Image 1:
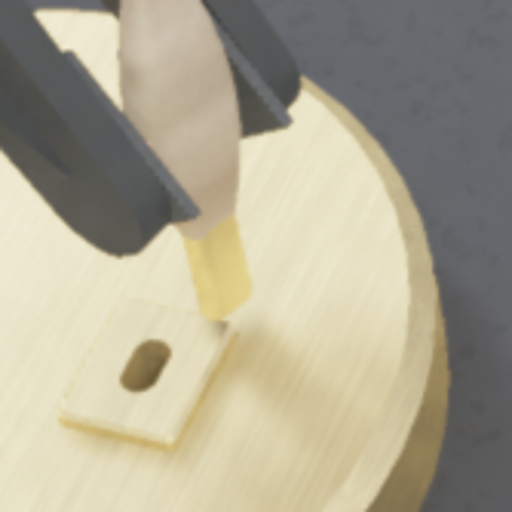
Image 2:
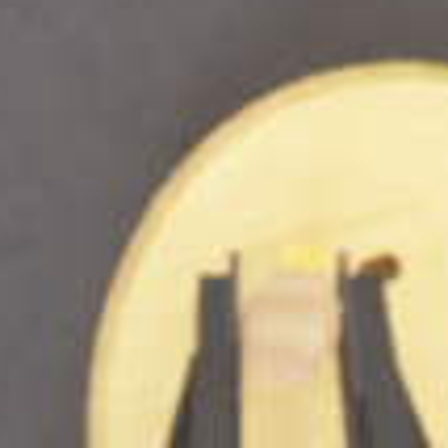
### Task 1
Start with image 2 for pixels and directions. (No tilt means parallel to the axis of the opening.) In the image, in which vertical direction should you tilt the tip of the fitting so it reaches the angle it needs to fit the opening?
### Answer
Down
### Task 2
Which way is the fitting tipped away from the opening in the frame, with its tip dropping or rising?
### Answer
rising
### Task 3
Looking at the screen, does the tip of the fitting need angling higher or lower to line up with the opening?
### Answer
Lower
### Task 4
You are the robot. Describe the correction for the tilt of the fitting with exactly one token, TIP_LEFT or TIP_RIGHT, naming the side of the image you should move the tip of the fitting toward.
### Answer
TIP_LEFT
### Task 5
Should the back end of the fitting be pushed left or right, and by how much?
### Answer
Right, 9°
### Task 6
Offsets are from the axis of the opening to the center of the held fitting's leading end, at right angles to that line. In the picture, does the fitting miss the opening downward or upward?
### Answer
It misses upward in the picture.
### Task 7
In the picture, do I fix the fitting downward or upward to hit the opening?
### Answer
Fix it downward in the picture.
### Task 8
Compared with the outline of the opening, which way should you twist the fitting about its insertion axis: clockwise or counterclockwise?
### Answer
Twist it counterclockwise.
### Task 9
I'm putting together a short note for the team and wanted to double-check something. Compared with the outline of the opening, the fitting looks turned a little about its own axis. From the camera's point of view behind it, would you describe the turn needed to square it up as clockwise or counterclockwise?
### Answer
Counterclockwise
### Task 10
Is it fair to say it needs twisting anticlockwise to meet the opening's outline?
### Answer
Yes
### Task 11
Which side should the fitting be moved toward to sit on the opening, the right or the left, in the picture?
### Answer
right
